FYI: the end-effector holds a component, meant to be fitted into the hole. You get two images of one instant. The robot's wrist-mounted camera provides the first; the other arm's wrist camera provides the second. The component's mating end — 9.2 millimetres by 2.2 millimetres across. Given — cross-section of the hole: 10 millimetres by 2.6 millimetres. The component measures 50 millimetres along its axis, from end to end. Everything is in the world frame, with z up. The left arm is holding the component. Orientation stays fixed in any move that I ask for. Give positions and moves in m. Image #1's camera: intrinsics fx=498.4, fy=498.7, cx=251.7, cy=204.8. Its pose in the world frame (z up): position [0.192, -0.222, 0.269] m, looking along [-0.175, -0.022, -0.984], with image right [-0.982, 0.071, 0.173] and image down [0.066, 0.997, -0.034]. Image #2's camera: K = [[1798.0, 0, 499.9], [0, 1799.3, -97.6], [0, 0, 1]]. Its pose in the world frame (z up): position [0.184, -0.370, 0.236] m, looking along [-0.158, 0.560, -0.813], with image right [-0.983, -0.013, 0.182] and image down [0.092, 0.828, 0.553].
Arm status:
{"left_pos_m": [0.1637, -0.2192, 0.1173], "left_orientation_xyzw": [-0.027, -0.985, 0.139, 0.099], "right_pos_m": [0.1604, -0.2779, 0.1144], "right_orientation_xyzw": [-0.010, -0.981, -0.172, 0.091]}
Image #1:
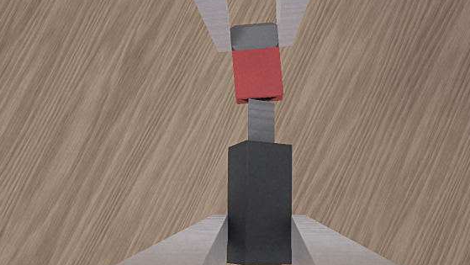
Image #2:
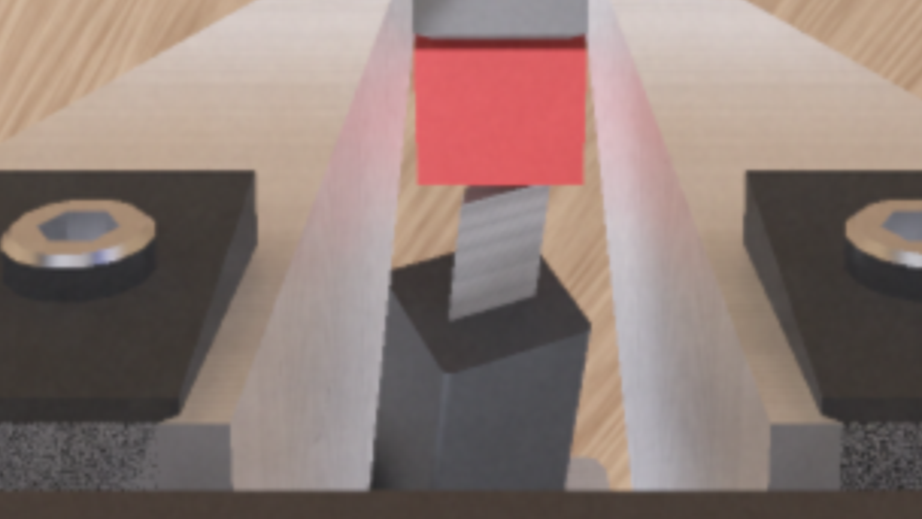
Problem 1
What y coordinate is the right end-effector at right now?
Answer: -0.2779 m
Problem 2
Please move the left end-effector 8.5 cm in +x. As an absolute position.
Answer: [0.2487, -0.2192, 0.1173]
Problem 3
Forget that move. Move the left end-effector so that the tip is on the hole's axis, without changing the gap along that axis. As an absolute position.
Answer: [0.1634, -0.2191, 0.1157]
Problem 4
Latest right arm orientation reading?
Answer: [-0.010, -0.981, -0.172, 0.091]
